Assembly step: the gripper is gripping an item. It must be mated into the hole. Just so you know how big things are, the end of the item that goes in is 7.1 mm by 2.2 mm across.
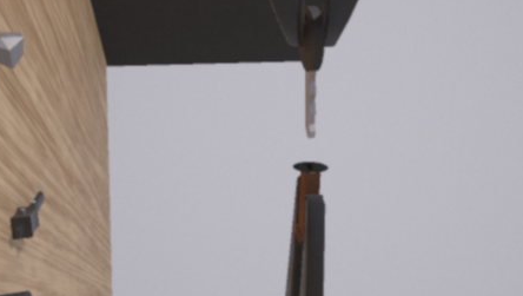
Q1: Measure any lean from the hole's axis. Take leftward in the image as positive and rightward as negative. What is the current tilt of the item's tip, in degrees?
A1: -2°
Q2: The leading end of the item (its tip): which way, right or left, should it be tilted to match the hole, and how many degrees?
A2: Left, 2°
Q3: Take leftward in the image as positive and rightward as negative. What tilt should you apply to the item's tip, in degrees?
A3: 2°
